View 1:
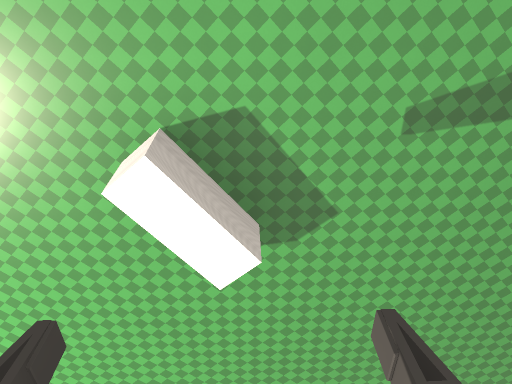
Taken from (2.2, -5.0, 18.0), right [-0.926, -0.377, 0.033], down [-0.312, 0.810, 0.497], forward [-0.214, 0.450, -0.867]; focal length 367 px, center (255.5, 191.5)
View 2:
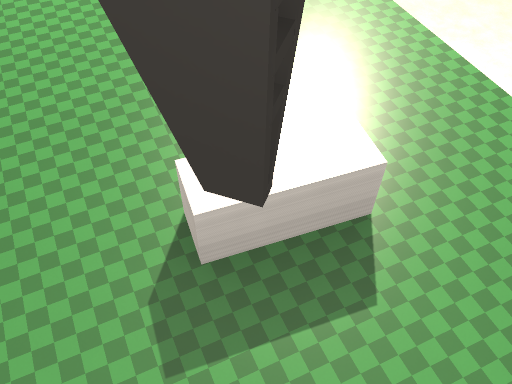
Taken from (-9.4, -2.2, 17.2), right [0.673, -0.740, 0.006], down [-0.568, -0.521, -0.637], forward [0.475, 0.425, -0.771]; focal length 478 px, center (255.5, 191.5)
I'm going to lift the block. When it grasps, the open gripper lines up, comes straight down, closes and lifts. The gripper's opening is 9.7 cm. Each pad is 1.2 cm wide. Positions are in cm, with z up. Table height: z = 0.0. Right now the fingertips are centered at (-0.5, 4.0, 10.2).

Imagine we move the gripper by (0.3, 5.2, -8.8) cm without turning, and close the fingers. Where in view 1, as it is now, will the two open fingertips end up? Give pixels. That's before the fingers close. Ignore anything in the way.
(107, 263) and (275, 258)

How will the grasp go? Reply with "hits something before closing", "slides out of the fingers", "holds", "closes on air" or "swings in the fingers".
slides out of the fingers
